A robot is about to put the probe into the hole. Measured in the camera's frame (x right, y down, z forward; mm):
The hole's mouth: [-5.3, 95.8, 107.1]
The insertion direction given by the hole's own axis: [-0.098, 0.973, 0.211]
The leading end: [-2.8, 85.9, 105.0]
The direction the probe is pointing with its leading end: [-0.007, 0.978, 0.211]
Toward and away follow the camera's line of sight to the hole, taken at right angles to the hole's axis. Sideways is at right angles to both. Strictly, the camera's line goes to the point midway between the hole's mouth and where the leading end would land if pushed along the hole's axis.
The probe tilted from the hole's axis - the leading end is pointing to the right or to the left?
right
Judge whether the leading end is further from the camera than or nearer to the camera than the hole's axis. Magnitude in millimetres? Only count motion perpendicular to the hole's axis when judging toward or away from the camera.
0 mm
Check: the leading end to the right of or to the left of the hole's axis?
right
